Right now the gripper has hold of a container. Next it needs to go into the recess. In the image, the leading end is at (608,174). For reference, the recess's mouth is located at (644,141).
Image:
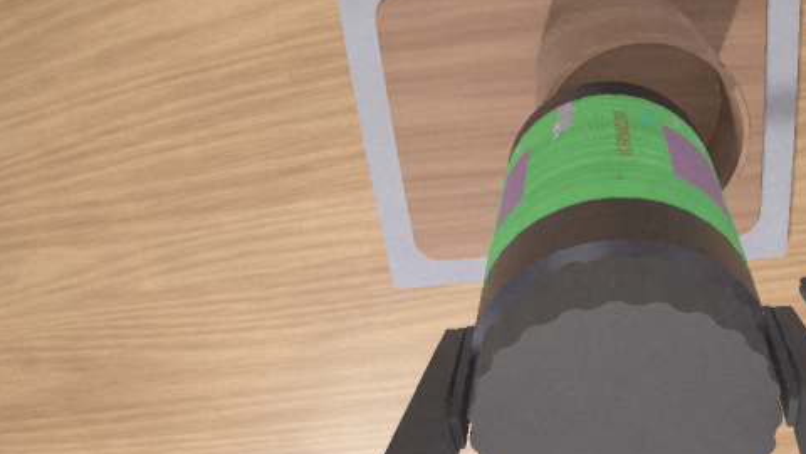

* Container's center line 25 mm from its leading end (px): (611,222)
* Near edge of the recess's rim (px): (620,45)
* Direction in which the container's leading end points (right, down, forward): [-0.01, -0.54, 0.84]
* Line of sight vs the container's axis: 25°
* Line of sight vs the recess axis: 23°
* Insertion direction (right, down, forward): [-0.06, -0.54, 0.84]
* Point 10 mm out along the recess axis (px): (649,157)
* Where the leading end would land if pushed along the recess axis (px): (606,166)
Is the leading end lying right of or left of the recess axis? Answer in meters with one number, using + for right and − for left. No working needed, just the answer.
-0.0105
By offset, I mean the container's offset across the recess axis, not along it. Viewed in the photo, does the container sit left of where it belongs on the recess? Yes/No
Yes
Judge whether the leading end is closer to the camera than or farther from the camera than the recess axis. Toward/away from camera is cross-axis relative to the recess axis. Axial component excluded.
Farther
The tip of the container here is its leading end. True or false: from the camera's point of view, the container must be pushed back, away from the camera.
False
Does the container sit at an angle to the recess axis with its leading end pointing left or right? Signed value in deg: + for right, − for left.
3
